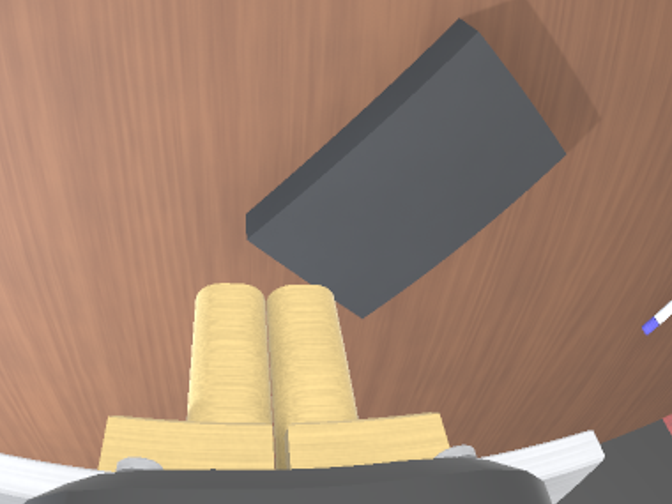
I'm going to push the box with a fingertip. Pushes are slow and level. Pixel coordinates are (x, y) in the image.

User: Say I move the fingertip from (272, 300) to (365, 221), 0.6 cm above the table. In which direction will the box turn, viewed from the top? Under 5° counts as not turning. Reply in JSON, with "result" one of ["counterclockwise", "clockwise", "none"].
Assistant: {"result": "none"}
